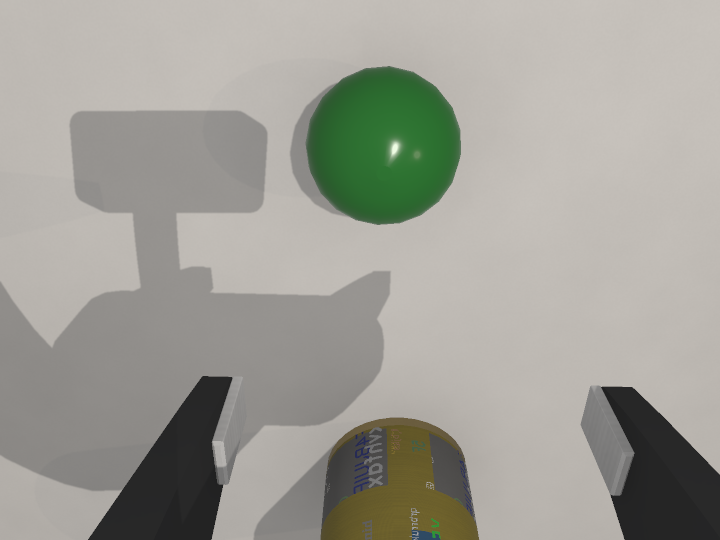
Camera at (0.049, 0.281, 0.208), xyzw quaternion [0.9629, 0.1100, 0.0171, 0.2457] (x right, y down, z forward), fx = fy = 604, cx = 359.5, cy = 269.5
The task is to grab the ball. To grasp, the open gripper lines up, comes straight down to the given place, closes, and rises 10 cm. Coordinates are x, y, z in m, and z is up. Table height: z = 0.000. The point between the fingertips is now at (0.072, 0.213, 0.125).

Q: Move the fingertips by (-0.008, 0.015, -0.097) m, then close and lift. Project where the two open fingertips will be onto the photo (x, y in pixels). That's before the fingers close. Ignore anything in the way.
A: (284, 144) and (481, 148)

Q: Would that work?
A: Yes

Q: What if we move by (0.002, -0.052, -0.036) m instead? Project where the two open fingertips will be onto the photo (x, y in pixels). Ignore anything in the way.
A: (251, 454) and (472, 460)
